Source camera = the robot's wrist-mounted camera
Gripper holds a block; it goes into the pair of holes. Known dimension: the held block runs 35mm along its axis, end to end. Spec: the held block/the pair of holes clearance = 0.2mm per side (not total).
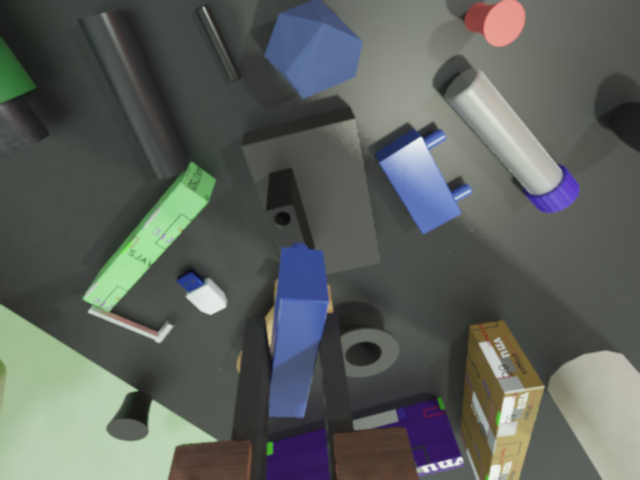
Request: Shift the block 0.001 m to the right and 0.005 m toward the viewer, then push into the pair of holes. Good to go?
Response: Not yet. That move goes the wrong way. Roll the block 22 degrees anticlockwise, as seen from its back end. Shift the block 0.001 m to the right and 0.005 m away from the viewer. Then push it straight in.
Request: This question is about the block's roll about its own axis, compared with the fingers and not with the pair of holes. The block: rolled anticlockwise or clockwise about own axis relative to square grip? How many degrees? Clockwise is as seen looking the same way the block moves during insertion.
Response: clockwise, 10 degrees
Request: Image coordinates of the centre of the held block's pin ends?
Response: x=292, y=289
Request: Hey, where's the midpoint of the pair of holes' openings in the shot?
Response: x=294, y=254
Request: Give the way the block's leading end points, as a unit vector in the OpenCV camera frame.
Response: [-0.07, -0.56, 0.83]
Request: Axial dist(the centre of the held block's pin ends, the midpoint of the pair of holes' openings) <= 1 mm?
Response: no
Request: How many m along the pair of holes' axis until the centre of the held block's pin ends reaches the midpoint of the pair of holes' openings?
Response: 0.029 m
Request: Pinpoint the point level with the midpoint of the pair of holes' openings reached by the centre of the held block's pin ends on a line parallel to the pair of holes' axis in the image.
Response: x=292, y=245
